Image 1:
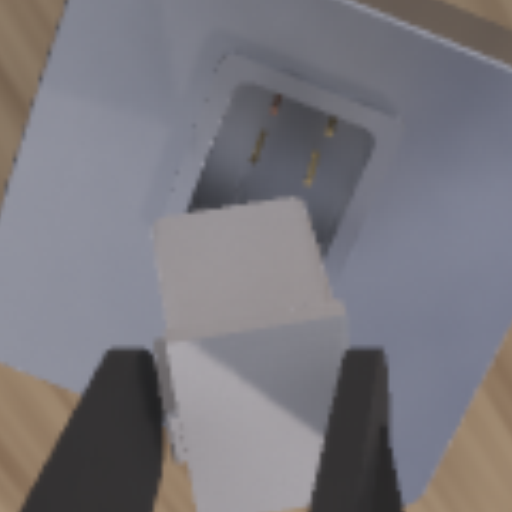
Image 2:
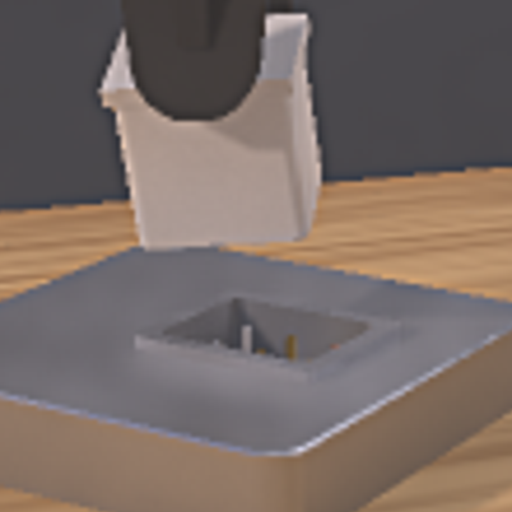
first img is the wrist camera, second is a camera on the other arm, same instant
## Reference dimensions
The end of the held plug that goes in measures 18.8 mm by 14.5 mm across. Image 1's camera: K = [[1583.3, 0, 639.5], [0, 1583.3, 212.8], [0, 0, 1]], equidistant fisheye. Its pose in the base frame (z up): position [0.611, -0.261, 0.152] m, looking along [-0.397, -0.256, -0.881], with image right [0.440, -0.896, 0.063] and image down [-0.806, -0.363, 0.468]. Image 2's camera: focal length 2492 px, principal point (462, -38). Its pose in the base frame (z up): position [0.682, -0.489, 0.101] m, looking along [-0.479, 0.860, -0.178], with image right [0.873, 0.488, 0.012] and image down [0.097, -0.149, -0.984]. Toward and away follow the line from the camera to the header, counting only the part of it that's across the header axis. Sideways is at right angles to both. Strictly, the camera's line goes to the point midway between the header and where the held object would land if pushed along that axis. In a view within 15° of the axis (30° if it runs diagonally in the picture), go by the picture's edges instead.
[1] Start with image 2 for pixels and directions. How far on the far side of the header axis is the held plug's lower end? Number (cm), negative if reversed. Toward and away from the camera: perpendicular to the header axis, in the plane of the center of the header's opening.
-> 0.29
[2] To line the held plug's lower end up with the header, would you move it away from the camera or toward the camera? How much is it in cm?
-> toward, 0.29 cm
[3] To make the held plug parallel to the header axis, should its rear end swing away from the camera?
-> yes
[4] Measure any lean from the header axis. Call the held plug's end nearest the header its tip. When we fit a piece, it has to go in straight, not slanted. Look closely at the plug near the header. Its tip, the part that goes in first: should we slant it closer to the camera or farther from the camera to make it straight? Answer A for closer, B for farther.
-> A
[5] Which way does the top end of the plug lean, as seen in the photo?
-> Left
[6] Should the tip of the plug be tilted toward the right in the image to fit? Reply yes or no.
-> no
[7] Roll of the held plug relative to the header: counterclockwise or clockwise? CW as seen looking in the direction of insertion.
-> counterclockwise
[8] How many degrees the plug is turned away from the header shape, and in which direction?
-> 25° counterclockwise
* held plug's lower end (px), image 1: (237, 288)
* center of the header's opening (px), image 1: (275, 186)
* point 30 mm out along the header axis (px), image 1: (226, 349)
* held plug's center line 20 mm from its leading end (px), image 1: (268, 422)
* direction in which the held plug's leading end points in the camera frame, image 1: [-0.33, -0.53, 0.78]
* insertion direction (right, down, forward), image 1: [-0.06, -0.47, 0.88]
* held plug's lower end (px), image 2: (232, 211)
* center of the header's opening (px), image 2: (268, 328)
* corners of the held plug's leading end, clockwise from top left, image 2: (160, 182), (323, 173), (309, 242), (138, 251)
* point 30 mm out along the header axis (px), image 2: (268, 65)
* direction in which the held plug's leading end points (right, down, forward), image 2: [0.10, 0.90, 0.43]
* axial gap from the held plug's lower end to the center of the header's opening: 1.27 cm
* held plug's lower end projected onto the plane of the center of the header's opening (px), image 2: (233, 321)
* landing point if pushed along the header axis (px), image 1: (257, 225)
